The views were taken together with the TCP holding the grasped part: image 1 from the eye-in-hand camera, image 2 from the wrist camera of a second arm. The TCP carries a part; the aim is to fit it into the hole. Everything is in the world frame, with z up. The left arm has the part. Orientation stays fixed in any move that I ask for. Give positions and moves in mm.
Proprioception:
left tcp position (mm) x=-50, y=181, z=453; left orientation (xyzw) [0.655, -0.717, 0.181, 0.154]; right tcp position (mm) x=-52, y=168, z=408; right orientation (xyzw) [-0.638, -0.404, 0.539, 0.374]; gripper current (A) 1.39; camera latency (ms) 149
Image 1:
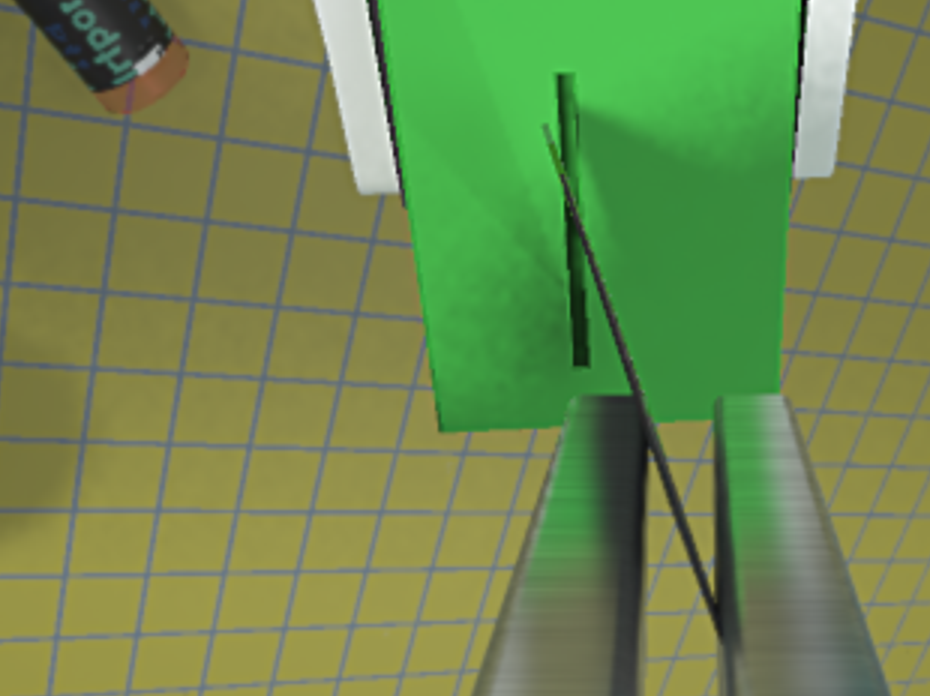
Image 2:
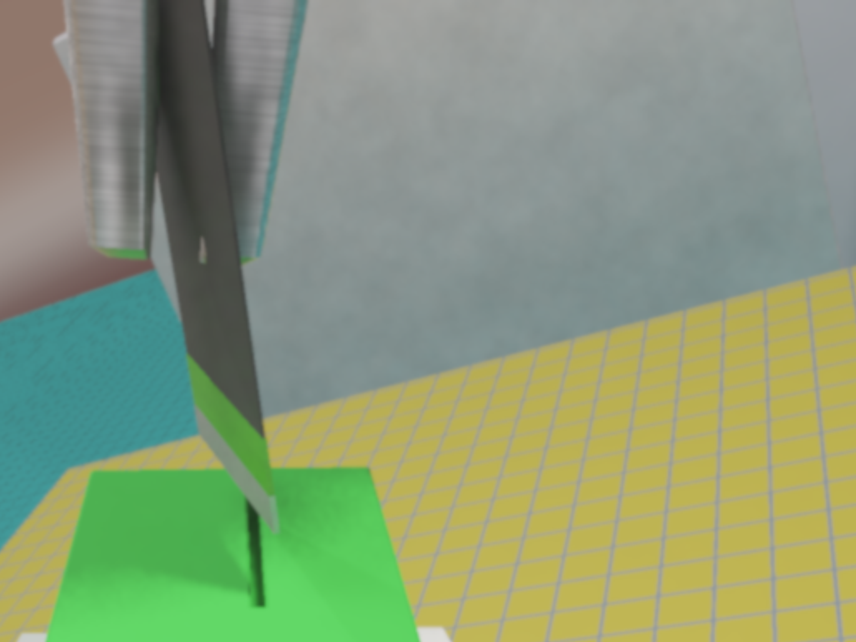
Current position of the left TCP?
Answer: x=-50, y=181, z=453

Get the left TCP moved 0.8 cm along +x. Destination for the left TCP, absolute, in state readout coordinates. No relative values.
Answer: x=-42, y=181, z=453
